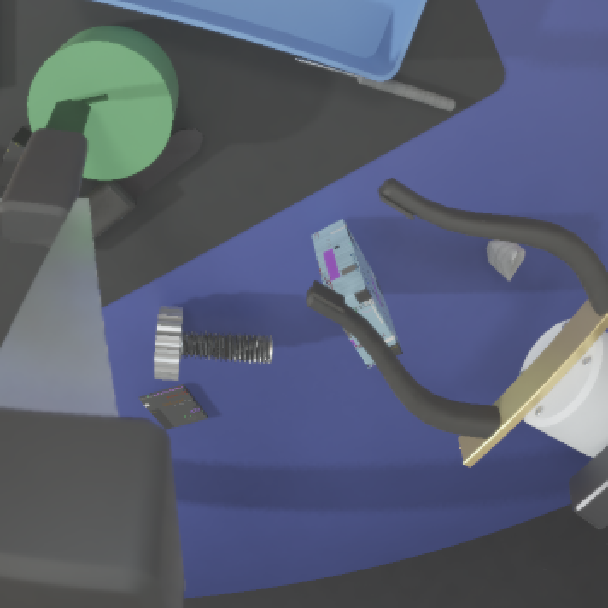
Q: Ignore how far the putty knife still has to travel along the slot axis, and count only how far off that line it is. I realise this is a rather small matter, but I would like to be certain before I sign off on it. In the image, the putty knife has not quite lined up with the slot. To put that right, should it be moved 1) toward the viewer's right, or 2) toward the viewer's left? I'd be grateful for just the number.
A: 1

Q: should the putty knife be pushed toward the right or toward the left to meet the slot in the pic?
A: toward the right

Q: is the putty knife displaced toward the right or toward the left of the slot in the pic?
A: toward the left

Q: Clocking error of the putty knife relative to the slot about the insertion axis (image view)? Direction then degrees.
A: CW 23 deg

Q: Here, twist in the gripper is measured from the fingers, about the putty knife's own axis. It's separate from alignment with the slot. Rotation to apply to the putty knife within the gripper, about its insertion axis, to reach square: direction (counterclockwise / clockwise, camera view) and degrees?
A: counterclockwise, 11°

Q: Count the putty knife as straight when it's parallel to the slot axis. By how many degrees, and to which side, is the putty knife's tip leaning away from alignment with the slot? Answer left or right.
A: 8 degrees, left

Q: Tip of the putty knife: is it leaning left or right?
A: Left.

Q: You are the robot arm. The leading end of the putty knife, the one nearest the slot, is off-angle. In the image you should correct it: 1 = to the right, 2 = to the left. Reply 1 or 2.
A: 1
